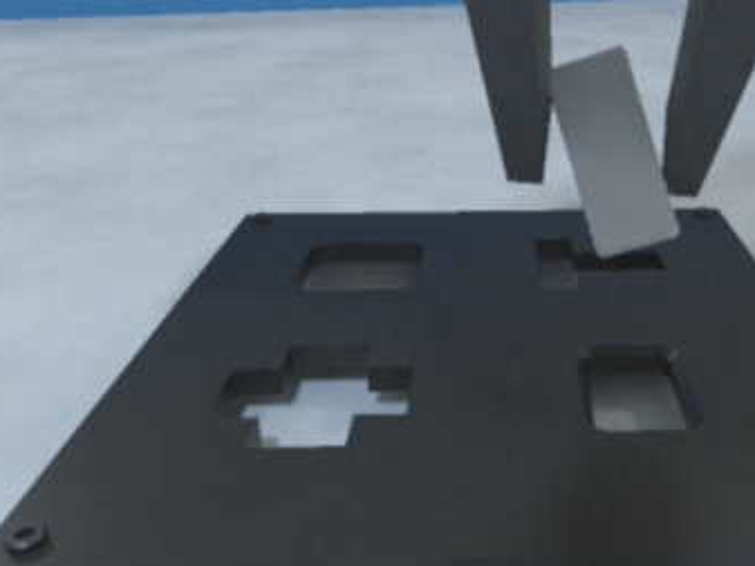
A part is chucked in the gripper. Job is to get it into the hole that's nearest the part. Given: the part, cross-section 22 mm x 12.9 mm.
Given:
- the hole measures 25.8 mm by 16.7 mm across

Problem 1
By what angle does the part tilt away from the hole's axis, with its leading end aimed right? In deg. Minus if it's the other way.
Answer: 19
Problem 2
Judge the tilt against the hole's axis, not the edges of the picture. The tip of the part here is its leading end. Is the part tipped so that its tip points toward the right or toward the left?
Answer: Its tip points toward the right.
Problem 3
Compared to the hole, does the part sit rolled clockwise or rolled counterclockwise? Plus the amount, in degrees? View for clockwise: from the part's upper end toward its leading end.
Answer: 9 degrees clockwise
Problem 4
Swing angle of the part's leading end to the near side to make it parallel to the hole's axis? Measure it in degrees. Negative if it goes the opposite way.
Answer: -20
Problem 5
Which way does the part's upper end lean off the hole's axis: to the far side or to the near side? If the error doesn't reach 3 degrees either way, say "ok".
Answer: far side
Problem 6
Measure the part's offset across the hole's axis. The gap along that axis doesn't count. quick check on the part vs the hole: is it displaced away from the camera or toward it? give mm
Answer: toward the camera, 2.2 mm
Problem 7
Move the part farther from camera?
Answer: Yes
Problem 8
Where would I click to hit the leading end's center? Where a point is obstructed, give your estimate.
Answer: [641, 244]
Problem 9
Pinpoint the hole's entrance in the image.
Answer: [635, 384]
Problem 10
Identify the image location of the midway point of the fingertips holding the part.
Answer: [605, 144]
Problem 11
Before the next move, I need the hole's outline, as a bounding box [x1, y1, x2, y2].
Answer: [581, 348, 697, 426]
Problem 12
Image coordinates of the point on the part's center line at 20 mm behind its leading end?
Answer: [607, 127]
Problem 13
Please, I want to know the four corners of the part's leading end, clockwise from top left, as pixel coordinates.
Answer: [602, 257], [612, 251], [675, 232], [676, 236]
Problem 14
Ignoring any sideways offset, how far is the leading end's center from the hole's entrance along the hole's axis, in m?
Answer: 0.0277 m
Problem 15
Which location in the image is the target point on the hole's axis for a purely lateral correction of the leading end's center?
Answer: [643, 239]
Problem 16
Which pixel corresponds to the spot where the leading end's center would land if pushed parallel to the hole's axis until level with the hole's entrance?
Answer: [633, 390]
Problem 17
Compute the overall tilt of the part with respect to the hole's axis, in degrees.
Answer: 27
